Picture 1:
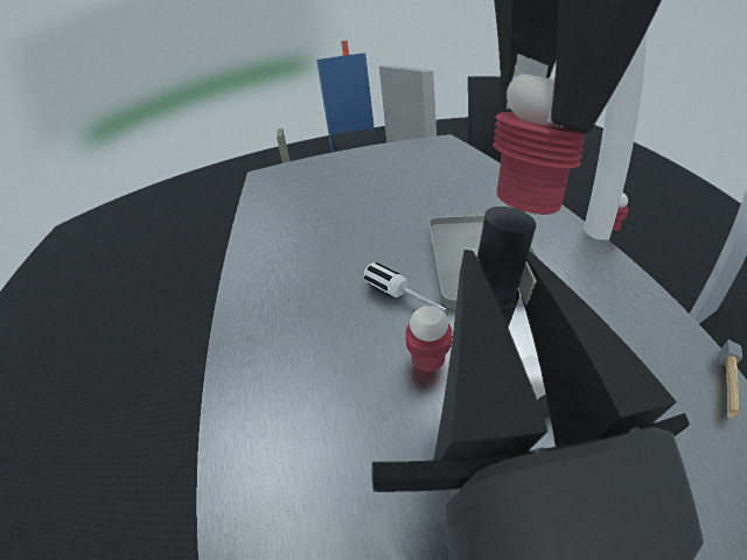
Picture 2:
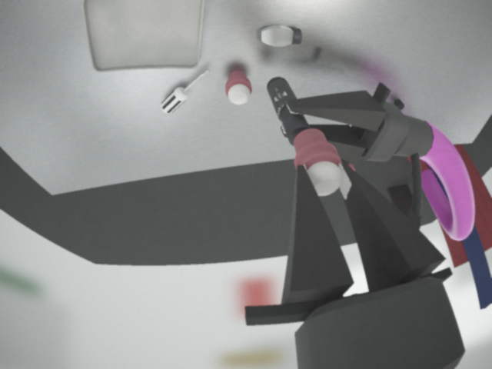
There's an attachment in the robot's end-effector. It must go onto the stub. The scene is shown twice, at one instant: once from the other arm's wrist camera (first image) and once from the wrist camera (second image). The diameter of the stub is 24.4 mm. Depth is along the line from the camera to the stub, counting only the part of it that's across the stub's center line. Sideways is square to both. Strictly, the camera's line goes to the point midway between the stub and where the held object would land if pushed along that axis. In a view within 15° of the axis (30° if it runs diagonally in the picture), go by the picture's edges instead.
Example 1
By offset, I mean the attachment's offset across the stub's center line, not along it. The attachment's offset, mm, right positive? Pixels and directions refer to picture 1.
6.1 mm
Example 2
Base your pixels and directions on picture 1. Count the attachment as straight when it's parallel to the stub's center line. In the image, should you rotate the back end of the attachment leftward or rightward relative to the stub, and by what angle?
Rightward, 2°
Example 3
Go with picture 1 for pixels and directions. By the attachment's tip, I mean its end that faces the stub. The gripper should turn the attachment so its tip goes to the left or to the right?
So the tip goes to the left.
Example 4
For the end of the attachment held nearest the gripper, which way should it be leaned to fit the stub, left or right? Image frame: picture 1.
right
